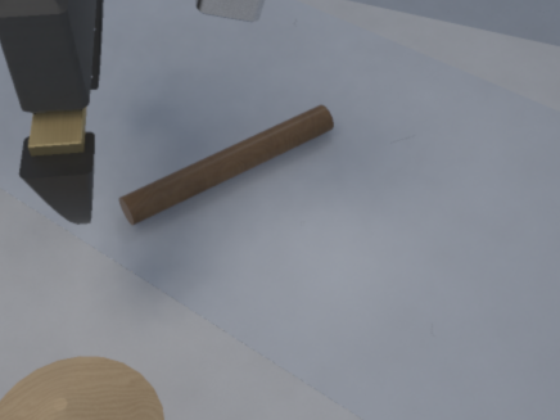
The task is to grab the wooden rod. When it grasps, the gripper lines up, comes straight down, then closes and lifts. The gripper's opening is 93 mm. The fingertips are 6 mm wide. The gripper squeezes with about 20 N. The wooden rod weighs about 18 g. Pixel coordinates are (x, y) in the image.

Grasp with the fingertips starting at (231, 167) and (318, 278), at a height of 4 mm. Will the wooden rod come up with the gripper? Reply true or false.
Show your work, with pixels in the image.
Way in: a finger hits the wooden rod at (233, 150).
Answer: false
